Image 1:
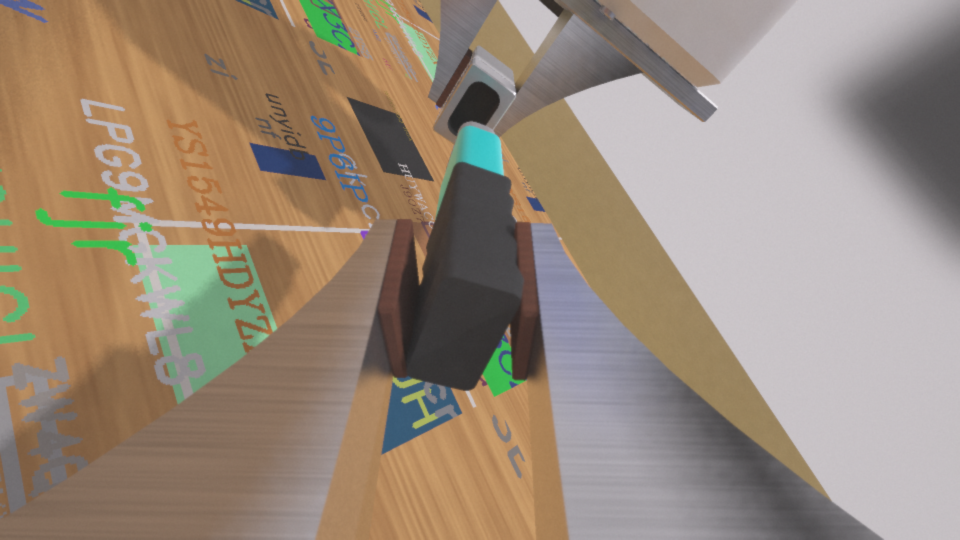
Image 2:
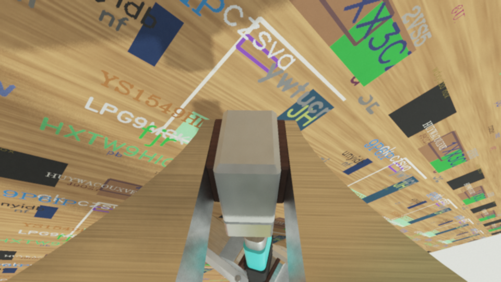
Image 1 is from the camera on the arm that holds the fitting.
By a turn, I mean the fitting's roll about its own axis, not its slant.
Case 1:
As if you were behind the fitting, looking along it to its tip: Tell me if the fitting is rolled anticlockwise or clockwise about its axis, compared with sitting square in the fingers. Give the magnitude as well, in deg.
19 deg clockwise
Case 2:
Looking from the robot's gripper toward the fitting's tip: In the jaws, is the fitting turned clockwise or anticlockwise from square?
clockwise
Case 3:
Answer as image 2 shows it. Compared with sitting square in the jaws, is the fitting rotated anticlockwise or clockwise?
anticlockwise
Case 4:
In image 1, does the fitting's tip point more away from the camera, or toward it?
away
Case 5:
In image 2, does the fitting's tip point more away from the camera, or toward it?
toward
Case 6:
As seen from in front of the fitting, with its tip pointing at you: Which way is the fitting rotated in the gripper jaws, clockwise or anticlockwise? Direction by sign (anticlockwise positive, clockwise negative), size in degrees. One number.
19
